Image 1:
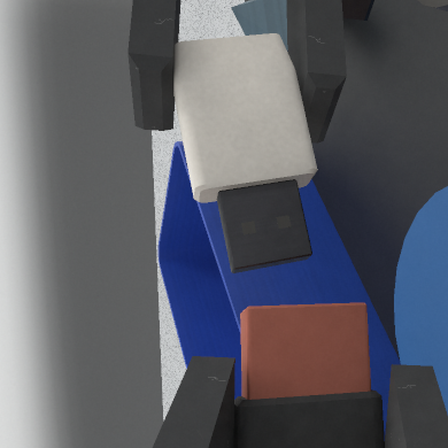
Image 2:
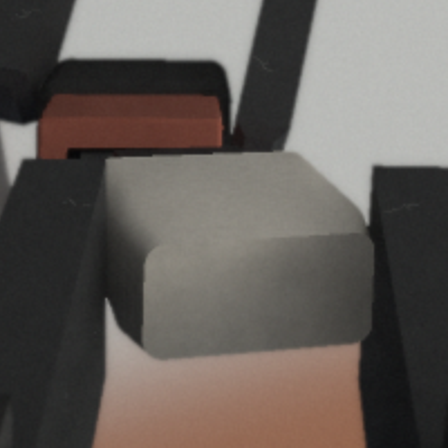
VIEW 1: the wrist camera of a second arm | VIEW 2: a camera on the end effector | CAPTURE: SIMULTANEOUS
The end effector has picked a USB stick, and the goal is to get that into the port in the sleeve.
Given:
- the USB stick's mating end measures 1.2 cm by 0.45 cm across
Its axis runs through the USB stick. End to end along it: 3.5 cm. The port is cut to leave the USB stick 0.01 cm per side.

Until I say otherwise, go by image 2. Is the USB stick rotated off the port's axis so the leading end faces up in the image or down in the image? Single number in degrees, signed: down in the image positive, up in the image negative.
-1

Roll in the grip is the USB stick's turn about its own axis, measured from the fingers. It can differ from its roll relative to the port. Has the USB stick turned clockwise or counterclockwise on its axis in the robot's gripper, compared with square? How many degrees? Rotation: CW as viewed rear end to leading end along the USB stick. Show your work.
Across its leading end, its midline runs from (112, 173) to (239, 168)
Square in the fingers, that would run from (112, 172) to (239, 168)
So it's rolled about 0°
Final answer: 0°

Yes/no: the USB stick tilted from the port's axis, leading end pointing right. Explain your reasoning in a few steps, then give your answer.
Leading end at (176, 170)
30 mm back along its center line: (246, 272)
If it were straight, that would be at (174, 269)
The difference has a component of 71.4 px right
At about 13.96 px/mm, that's 71.4 / 13.96 = 5.1 mm
Its rear end leans asin(5.1 / 30) = 10° that way, so its leading end points left
Final answer: No

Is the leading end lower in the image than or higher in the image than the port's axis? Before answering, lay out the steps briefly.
Leading end at (176, 170), port at (129, 171)
Gap along the axis ≈ 6.4 mm
Pushed straight in, it lands at (177, 155)
Its miss has a component of 14.7 px up in the image
Scale that way ≈ 9.99 px/mm
Offset = 14.7 / 9.99 = 1.5 mm
Final answer: Higher
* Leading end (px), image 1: (272, 264)
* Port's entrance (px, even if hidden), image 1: (302, 306)
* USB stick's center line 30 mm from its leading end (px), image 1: (233, 78)
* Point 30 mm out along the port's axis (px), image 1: (295, 119)
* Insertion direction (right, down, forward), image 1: [0.05, 0.99, -0.16]
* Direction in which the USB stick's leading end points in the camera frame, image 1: [0.22, 0.97, -0.13]
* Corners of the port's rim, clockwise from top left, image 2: (66, 147), (192, 147), (191, 195), (65, 195)
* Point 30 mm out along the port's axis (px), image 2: (113, 264)
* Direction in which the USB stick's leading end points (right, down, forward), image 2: [-0.30, -0.07, 0.95]
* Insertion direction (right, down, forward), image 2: [-0.13, -0.06, 0.99]
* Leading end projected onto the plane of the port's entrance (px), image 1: (273, 307)
